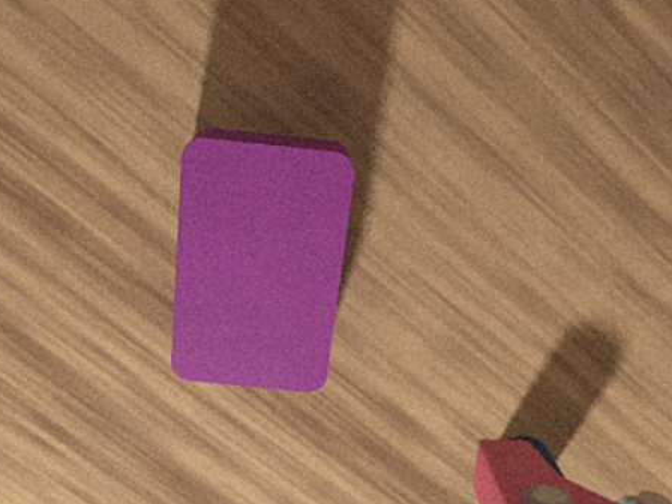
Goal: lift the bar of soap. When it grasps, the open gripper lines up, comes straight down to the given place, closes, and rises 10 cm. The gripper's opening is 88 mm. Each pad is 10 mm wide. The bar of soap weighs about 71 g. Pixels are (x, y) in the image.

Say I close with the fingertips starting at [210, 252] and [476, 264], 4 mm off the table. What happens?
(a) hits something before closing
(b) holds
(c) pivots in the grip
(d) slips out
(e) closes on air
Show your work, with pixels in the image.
Way in: a finger hits the bar of soap at [203, 255].
Answer: a
